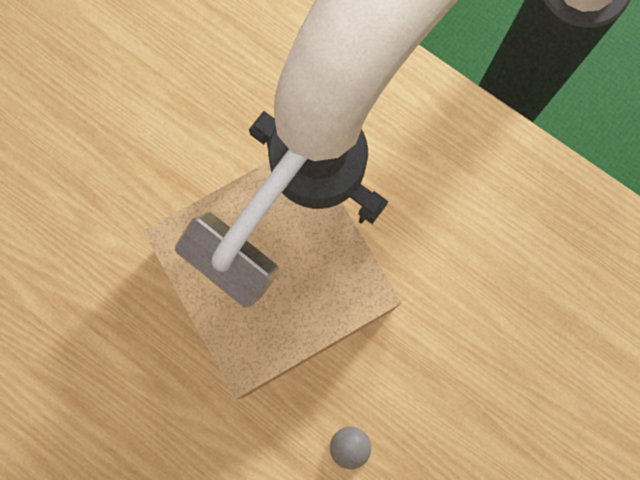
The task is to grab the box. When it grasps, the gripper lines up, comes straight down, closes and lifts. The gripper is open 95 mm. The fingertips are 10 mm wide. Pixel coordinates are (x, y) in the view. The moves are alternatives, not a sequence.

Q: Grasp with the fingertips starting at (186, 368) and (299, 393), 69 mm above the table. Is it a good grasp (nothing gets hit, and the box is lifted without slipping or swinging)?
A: No.

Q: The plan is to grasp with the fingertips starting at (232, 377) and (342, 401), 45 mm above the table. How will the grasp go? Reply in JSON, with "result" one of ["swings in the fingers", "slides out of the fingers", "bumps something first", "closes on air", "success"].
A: {"result": "bumps something first"}
